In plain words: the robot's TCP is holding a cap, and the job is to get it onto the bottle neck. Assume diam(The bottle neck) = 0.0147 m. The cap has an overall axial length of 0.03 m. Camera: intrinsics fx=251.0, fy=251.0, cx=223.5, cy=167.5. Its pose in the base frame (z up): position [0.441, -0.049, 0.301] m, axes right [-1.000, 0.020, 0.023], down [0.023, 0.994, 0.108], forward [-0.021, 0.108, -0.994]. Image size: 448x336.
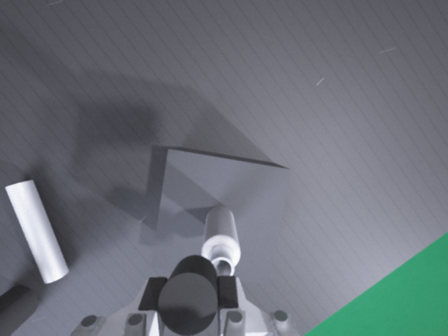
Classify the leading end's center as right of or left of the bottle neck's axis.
left

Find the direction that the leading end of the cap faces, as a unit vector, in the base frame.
[0.02, 0.24, -0.97]

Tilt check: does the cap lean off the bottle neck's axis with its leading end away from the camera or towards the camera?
away

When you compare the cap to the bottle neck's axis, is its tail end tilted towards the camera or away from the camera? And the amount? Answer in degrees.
towards, 14°

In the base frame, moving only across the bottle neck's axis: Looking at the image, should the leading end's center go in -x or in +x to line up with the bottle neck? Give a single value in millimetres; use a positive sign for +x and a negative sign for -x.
-12.4

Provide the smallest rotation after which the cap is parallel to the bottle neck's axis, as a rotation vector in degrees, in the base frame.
[-14, 1, 0]

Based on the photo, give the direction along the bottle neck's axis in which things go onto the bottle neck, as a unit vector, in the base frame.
[0.00, 0.00, -1.00]

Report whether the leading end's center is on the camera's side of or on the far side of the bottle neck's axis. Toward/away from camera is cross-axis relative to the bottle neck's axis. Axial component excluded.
camera's side

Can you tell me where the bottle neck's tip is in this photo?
(221, 269)

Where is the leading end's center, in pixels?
(195, 277)

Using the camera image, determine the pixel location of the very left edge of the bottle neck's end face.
(208, 268)

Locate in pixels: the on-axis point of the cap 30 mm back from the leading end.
(188, 303)

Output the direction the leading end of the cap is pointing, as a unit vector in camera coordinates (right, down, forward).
[-0.03, 0.13, 0.99]

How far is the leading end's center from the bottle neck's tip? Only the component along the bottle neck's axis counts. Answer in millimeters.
24.1 mm

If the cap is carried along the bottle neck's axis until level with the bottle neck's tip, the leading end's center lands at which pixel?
(199, 254)
